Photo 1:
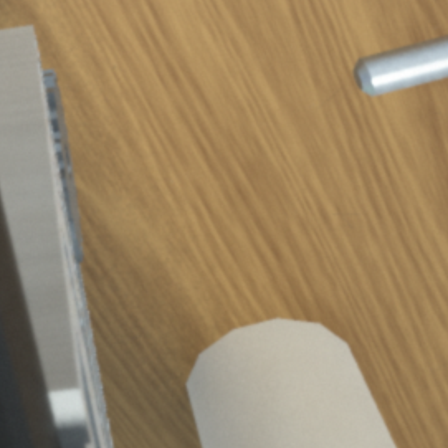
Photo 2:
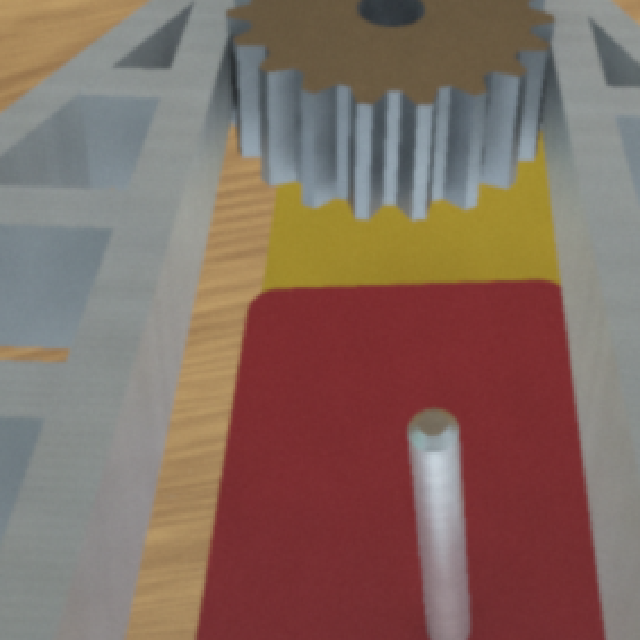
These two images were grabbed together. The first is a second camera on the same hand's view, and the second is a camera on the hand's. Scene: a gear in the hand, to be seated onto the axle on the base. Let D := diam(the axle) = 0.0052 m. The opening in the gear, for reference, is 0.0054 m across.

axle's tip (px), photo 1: (357,79)
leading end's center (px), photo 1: (68,162)
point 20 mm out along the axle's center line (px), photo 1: (209,117)
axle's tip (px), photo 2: (432,423)
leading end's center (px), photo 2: (387,115)
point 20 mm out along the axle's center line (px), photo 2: (422,285)
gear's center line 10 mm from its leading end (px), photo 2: (391,13)
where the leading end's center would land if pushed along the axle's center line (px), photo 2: (414,420)
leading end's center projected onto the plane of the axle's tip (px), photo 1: (357,87)
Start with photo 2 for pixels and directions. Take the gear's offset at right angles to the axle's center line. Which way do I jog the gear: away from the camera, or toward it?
toward
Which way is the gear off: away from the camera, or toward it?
away
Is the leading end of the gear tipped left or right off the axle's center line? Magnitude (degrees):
left, 5.9°
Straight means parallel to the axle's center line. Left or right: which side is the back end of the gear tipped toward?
Right
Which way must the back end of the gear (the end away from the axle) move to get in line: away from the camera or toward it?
Toward it
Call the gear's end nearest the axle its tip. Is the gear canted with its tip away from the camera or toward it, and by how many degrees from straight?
Tip toward the camera, 2.4°
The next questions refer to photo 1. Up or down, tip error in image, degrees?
Down 6.2°
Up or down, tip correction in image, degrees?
Up 6.2°
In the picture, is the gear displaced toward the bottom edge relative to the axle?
Yes
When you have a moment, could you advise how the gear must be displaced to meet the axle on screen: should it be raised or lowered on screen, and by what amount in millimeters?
Raised, 1.1 mm
